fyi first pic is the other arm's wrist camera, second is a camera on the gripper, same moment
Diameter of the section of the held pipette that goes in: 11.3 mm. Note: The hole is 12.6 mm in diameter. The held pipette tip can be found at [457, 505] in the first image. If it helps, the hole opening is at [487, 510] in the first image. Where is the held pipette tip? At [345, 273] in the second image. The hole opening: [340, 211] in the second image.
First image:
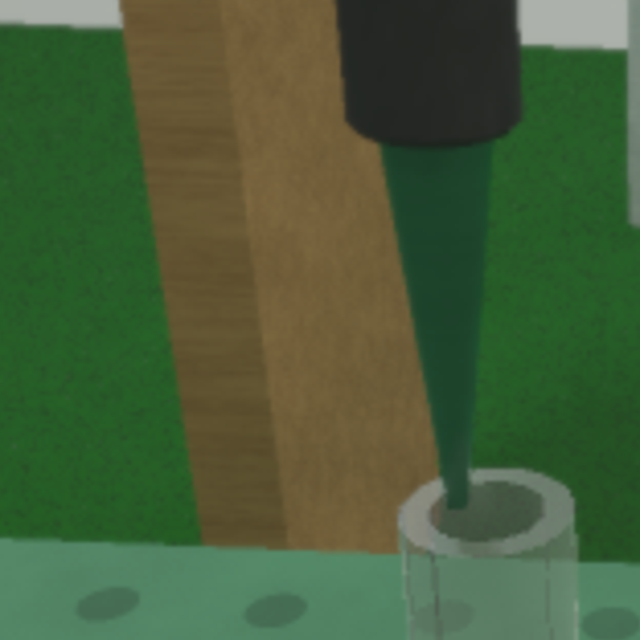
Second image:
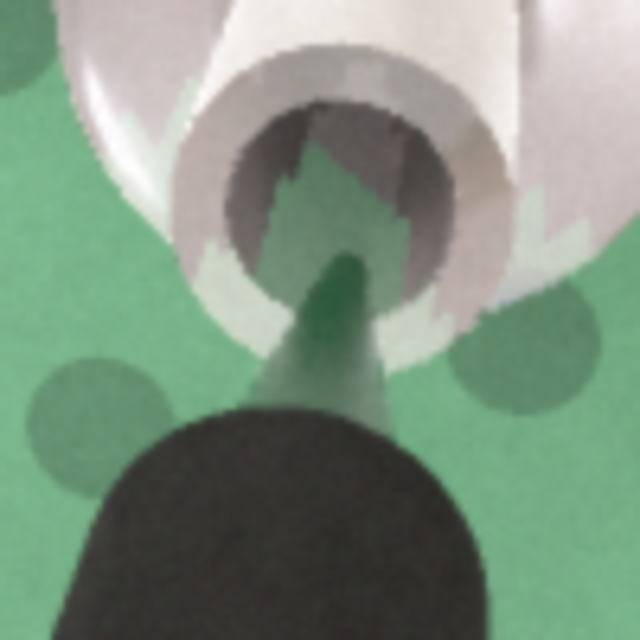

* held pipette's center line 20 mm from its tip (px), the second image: [321, 399]
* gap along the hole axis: 0 mm
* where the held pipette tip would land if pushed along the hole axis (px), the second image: [345, 272]
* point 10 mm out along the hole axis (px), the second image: [329, 269]

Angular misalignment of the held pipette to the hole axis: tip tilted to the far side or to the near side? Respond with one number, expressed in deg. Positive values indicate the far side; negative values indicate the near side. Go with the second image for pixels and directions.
0
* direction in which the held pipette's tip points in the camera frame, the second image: [0.15, -0.15, 0.98]
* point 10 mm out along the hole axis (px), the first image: [482, 430]
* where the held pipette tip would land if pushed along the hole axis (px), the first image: [457, 506]
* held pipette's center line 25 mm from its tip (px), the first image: [445, 296]

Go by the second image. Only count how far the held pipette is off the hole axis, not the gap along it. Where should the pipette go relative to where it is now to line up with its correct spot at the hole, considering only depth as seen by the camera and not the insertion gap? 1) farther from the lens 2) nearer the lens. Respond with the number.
2

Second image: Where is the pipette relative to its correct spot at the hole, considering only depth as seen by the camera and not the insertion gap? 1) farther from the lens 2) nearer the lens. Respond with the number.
1

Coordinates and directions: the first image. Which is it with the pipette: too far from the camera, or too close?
Too far from the camera, 1 mm.

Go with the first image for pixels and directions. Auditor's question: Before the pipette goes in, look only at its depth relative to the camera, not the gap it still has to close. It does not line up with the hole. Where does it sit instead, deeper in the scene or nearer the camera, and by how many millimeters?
Deeper in the scene, 1 mm

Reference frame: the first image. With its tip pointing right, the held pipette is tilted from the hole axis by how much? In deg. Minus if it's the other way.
-1
